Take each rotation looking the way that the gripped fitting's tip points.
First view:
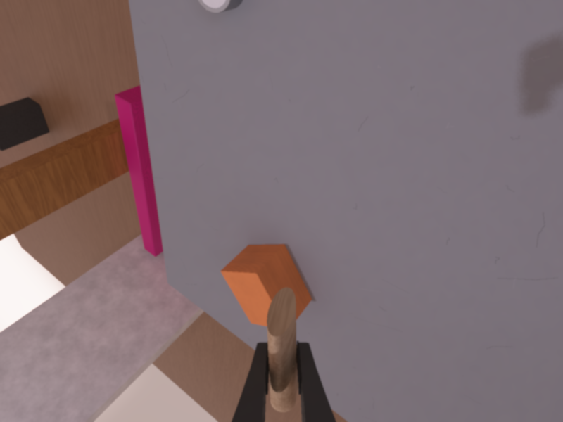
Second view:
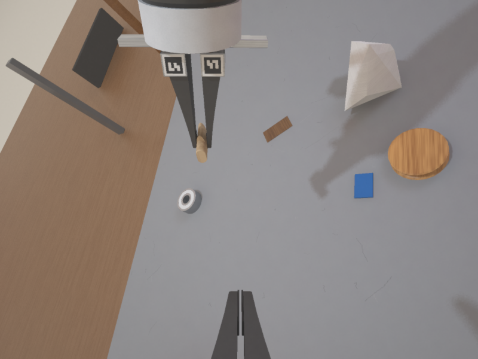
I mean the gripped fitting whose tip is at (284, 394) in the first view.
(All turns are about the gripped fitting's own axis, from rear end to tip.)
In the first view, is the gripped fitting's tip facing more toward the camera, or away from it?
Away

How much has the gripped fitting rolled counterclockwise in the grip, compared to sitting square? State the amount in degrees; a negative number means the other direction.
-9
